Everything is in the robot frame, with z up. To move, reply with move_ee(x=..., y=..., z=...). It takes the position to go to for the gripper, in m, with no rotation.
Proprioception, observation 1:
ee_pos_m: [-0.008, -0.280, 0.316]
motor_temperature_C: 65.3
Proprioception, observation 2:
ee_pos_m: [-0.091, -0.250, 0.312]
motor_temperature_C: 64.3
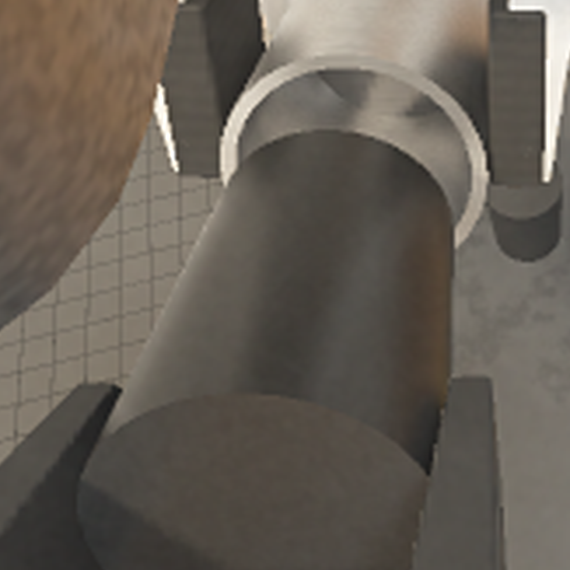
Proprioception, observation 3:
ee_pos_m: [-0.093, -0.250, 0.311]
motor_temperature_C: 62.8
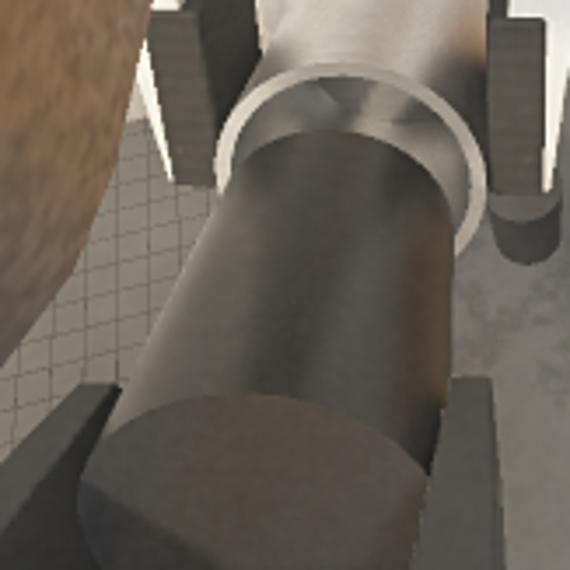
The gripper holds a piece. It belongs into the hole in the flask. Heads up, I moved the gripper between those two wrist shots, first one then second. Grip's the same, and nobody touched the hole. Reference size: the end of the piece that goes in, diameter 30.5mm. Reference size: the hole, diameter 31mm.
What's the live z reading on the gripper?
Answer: 0.311
